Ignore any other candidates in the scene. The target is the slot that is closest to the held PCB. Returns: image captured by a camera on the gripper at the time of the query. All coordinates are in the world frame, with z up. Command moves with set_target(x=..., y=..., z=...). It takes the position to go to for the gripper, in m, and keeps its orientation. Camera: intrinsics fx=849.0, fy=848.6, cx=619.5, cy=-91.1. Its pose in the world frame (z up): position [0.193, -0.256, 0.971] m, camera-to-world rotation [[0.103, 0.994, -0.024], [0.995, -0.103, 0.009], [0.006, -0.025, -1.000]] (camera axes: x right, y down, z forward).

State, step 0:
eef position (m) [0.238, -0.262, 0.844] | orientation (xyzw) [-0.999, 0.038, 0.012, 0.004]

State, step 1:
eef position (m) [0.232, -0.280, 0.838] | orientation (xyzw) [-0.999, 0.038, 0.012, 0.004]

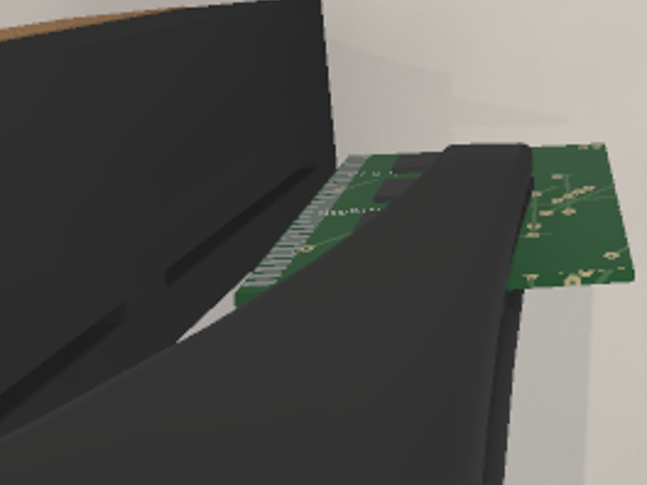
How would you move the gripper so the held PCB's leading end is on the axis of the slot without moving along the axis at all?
set_target(x=0.233, y=-0.280, z=0.829)
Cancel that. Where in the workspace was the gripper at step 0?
[0.238, -0.262, 0.844]
